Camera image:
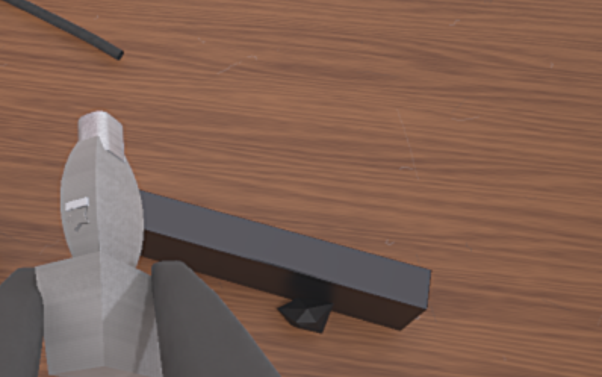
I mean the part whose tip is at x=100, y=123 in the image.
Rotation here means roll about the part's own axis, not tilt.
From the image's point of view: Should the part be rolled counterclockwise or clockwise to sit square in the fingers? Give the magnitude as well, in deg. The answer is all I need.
31° clockwise

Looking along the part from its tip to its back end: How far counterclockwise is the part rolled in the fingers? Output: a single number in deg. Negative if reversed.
-31
